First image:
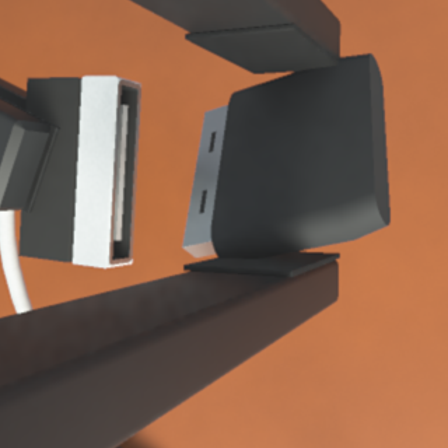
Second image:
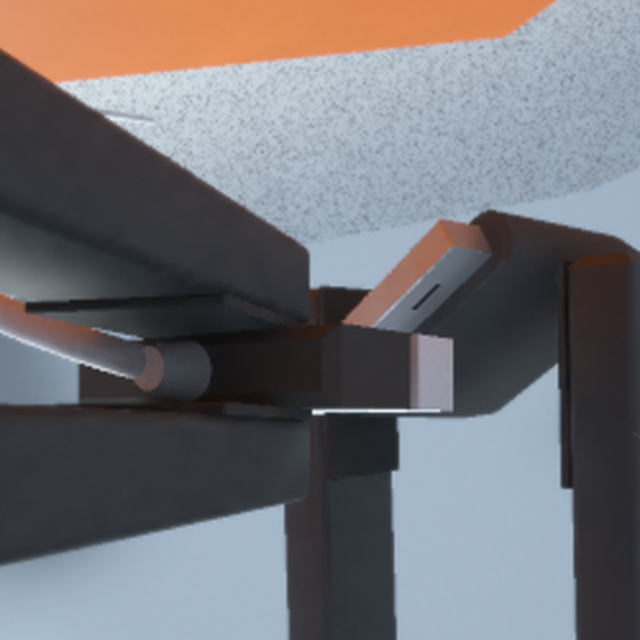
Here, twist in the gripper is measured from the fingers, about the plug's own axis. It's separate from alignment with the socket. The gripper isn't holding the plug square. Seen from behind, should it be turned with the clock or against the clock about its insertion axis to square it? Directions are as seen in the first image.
It should be turned against the clock.
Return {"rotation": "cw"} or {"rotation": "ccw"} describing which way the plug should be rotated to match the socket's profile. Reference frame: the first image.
{"rotation": "ccw"}
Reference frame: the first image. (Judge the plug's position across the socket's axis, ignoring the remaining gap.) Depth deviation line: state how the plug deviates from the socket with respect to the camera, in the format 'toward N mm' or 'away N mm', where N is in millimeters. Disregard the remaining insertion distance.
away 9 mm
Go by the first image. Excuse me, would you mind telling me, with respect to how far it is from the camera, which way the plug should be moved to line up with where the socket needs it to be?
Nearer the camera
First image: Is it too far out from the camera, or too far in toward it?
Too far out from the camera, 9 mm.
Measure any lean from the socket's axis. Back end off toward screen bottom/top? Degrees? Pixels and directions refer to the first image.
Toward screen top, 16°
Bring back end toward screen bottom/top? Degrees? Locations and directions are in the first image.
Toward screen bottom, 16°
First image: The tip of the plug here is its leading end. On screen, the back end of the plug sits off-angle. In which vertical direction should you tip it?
Down
